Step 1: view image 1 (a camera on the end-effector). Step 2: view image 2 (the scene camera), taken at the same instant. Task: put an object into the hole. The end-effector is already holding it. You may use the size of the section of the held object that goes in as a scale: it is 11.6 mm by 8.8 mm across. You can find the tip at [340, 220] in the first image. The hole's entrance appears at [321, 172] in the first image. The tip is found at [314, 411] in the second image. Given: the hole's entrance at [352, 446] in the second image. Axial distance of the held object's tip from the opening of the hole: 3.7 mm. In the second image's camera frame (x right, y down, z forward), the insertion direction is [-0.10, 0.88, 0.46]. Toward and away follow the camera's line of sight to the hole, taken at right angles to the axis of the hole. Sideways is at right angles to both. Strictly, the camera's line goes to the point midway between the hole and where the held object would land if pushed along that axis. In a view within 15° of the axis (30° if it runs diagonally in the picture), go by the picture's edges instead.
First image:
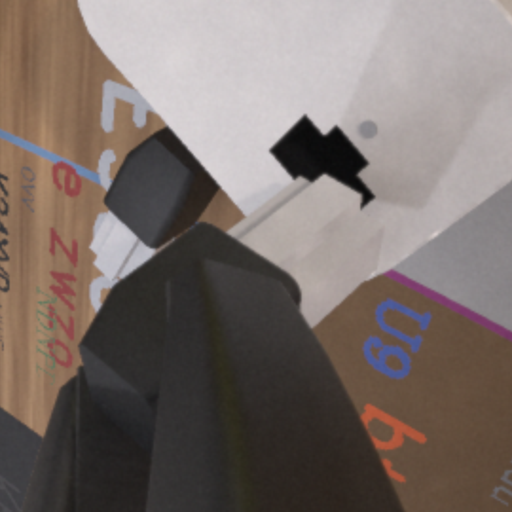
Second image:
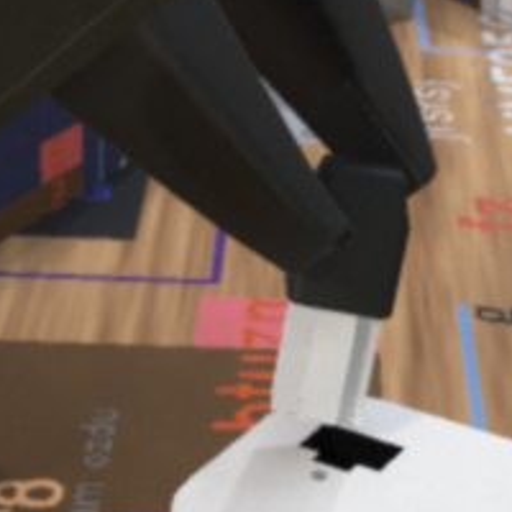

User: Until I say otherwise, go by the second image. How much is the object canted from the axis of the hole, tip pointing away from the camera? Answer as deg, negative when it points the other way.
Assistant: -16
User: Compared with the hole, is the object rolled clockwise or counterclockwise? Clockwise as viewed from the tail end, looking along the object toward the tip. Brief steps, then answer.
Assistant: Across its tip, its midline runs from [270, 403] to [358, 418]
Matched to the hole, that would run from [276, 399] to [353, 423]
So it's rolled about 31° counterclockwise
Final answer: counterclockwise
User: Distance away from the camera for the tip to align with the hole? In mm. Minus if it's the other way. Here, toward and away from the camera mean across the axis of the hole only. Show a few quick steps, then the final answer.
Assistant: The second image: tip at [314, 411], hole at [352, 446]
The first image: tip at [340, 220], hole at [321, 172]
Let g be the gap along the axis, d the offset away from the second image's camera, and s the offset to the right in the second image
s ≈ -5.1 mm
In the second image it looks 4.4 mm out along the axis: 0.85 g + 0.52 d + 0.01 s = 4.4
In the first image it looks 5.6 mm across the axis (down is positive): 0.56 d - 0.83 s = 5.6
Solving: g = 3.7 mm, d = 2.4 mm
Final answer: -2.4
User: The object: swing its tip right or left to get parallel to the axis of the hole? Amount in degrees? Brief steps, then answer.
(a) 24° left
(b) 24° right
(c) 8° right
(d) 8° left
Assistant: Tip at [314, 411]
30 mm back along its center line: [359, 188]
If it were straight, that would be at [323, 201]
The difference has a component of 35.0 px right
At about 8.01 px/mm, that's 35.0 / 8.01 = 4.4 mm
Its tail end leans asin(4.4 / 30) = 8° that way, so its tip points left
Final answer: c
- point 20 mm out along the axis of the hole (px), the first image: [228, 239]
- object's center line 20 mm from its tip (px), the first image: [216, 323]
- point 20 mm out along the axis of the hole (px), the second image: [359, 311]
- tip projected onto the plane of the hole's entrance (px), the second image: [313, 435]
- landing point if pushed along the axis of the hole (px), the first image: [354, 209]
